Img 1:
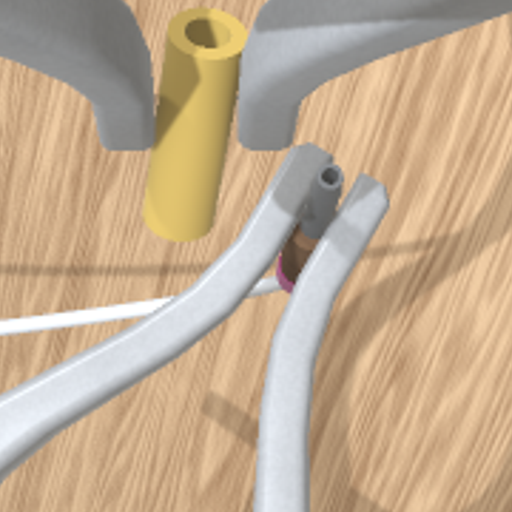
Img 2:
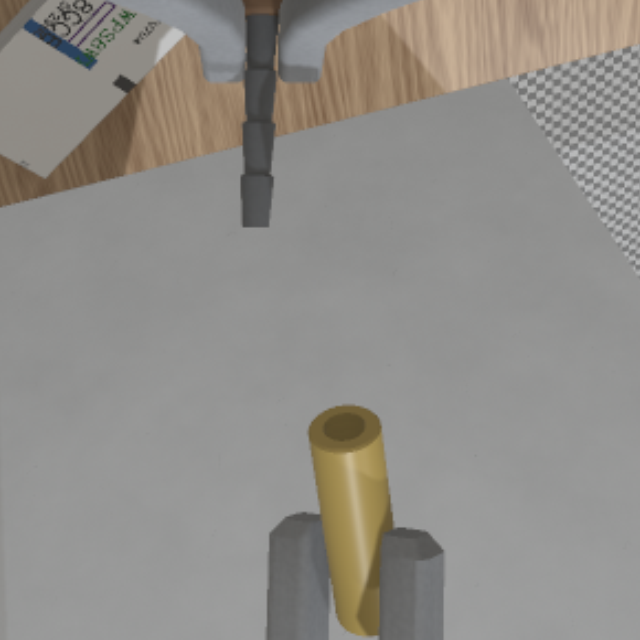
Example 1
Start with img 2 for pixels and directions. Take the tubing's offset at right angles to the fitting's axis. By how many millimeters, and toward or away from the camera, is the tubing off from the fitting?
19.6 mm toward the camera.
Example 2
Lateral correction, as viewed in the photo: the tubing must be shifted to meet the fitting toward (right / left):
Left
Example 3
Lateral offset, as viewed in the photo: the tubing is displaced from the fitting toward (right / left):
Right
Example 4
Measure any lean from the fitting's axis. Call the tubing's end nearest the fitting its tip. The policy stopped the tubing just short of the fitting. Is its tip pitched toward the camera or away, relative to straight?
Its tip is pitched toward the camera.
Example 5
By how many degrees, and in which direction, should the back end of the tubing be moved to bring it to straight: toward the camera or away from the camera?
30°, toward the camera
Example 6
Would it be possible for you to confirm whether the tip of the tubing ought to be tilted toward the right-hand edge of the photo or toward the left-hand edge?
It ought to be tilted toward the right-hand edge.
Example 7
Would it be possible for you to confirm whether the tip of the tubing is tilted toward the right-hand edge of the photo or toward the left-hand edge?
It is tilted toward the left-hand edge.
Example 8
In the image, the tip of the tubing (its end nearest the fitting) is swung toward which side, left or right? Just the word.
left
